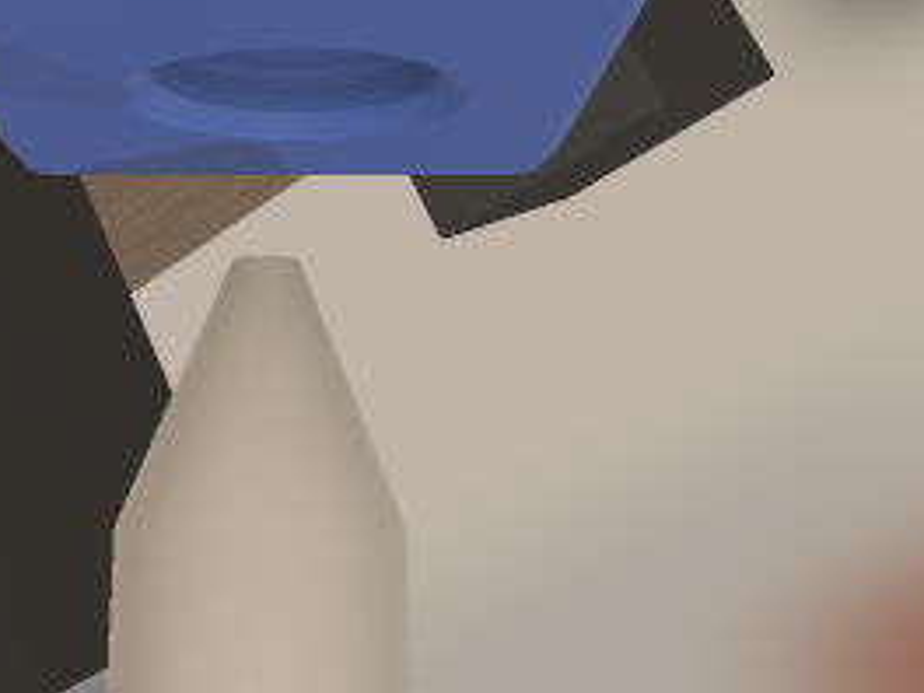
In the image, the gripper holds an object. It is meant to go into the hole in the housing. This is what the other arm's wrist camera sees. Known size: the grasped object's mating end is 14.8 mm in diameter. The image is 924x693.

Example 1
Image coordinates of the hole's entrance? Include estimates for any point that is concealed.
[295, 98]

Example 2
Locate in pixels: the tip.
[265, 261]

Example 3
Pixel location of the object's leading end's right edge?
[300, 261]

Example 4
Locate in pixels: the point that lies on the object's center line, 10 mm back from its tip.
[262, 459]

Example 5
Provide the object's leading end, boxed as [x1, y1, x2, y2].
[231, 255, 299, 267]

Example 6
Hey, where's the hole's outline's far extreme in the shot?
[294, 134]

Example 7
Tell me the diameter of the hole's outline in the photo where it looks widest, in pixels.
293

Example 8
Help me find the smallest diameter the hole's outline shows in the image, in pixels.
79

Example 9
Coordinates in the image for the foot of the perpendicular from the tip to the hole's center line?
[295, 240]

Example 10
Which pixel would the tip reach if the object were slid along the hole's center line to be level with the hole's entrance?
[267, 127]

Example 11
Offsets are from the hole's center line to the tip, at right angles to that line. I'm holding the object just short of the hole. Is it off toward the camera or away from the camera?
It's off away from the camera.

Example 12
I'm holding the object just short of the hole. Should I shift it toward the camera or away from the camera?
I should shift it toward the camera.

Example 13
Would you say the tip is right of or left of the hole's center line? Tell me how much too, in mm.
2 mm left
